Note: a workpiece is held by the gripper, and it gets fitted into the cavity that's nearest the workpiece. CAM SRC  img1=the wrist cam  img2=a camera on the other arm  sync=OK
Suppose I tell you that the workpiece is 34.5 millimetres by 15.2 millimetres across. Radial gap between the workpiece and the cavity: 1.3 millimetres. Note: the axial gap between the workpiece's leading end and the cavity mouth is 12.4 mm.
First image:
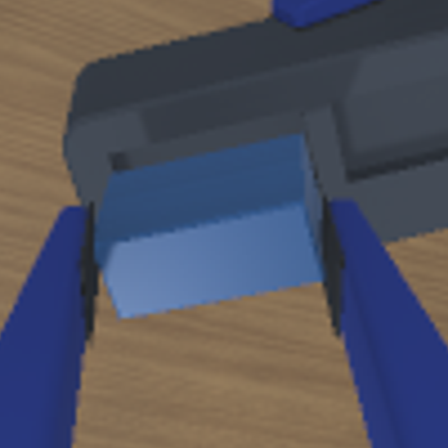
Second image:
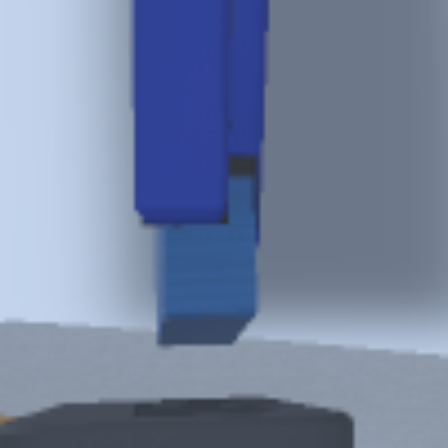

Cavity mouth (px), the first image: (216, 172)
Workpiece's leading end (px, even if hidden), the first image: (216, 189)
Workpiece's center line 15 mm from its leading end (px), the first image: (211, 234)
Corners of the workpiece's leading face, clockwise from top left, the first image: (115, 174), (300, 134), (318, 203), (139, 240)
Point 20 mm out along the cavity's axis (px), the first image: (221, 226)
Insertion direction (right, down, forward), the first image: [-0.09, -0.43, 0.90]
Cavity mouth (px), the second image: (187, 402)
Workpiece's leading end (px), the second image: (202, 332)
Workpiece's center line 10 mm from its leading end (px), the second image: (201, 277)
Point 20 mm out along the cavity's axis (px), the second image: (183, 290)
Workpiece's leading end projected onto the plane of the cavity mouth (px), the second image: (205, 401)
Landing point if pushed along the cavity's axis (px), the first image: (213, 157)
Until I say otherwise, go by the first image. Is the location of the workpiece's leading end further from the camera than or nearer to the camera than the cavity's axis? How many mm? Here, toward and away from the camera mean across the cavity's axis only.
Nearer, 3 mm
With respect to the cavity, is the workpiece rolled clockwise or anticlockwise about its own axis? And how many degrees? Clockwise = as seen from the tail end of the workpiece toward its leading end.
Anticlockwise, 1.8°
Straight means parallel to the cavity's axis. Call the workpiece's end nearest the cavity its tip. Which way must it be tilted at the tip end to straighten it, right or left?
left
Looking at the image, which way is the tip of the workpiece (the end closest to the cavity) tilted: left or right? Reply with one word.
right
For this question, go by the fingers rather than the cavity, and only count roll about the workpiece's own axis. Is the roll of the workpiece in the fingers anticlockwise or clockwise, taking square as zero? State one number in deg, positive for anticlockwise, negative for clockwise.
+14.8
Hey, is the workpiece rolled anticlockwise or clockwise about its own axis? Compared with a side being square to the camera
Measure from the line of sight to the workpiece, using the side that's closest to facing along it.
Anticlockwise
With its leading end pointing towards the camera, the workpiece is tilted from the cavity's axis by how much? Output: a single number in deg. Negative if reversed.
+0.6
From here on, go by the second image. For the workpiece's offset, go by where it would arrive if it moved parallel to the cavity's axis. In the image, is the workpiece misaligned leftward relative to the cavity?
No
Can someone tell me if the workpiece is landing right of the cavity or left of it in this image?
It's landing right of it.
